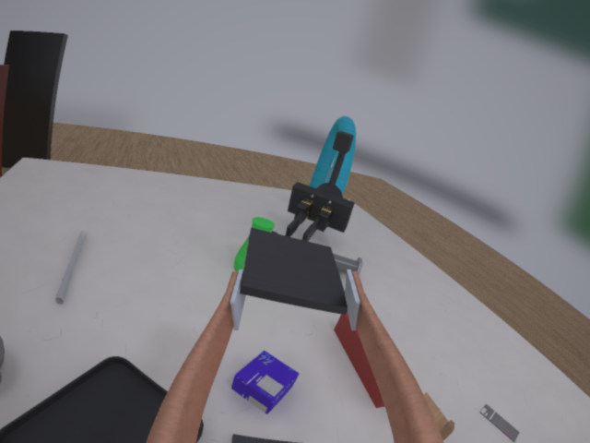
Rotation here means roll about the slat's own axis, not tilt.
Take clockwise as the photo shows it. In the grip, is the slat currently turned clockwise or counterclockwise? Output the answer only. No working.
Clockwise
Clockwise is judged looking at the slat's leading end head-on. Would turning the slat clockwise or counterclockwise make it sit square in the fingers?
Clockwise
